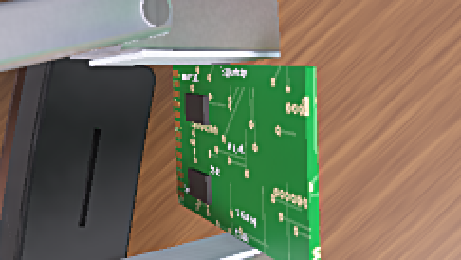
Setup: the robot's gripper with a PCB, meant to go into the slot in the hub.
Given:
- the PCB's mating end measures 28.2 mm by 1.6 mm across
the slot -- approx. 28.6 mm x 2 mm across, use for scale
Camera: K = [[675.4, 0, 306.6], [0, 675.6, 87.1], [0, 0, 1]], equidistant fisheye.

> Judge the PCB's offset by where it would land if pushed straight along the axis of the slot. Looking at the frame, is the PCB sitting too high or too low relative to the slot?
Too high

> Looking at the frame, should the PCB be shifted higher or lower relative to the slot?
Lower

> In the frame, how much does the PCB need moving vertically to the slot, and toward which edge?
13.8 mm, toward the bottom edge

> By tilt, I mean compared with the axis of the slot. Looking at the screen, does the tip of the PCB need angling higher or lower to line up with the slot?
Lower

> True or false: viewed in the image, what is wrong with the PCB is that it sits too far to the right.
True

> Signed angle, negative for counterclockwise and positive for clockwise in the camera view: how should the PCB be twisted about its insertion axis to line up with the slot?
14.6°

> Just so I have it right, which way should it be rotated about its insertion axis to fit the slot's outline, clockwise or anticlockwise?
Clockwise

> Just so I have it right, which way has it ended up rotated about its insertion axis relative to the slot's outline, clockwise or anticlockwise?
Anticlockwise
